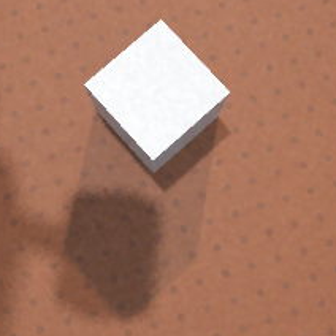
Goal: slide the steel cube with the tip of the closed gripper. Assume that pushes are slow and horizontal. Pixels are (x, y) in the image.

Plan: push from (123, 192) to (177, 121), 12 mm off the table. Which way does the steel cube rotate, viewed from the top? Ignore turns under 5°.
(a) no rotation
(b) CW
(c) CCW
c
